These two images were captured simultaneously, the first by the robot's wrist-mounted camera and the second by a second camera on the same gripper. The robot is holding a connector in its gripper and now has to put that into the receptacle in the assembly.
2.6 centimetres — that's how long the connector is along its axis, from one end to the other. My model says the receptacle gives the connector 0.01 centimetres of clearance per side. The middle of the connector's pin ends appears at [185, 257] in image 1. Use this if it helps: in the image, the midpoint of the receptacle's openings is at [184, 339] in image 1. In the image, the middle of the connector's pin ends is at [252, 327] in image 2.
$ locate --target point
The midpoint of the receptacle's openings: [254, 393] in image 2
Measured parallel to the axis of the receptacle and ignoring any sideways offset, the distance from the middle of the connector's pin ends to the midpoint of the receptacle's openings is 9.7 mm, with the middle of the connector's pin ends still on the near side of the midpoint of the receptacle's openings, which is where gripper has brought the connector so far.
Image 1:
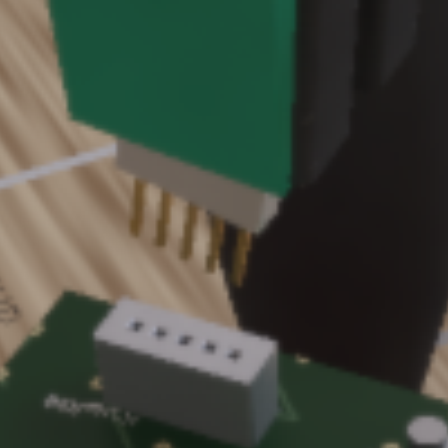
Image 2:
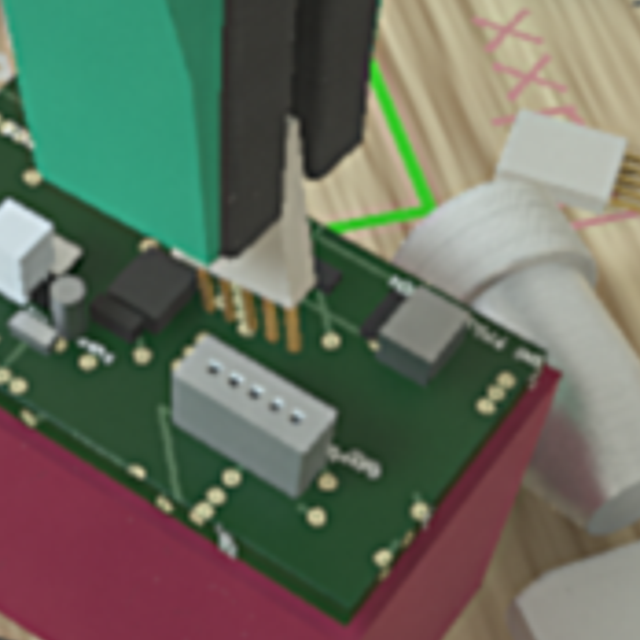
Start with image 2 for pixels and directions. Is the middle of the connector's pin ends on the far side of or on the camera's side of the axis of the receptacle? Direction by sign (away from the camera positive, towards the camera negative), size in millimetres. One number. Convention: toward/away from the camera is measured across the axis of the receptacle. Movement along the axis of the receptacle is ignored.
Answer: 0.4
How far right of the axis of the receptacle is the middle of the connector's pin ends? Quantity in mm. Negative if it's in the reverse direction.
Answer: -0.8
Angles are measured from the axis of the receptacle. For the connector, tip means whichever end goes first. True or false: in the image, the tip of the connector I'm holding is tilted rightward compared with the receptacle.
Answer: True
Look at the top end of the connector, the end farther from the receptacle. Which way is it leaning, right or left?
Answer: Left
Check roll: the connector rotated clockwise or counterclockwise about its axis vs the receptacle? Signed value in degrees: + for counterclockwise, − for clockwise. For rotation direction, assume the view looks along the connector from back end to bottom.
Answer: -2
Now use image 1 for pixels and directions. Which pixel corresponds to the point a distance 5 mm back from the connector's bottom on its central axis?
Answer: [192, 213]
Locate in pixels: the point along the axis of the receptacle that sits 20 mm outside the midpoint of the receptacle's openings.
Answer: [167, 154]
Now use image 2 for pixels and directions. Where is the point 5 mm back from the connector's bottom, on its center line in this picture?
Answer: [246, 289]
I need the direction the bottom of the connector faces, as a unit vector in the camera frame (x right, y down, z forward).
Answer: [0.14, 0.51, 0.85]
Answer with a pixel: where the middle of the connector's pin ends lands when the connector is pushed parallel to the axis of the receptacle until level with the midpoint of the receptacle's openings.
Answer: [247, 389]
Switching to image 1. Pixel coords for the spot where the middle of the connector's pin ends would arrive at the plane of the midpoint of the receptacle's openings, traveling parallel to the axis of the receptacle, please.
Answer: [192, 341]
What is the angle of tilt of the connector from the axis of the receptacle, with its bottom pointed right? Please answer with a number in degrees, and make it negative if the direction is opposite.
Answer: -10
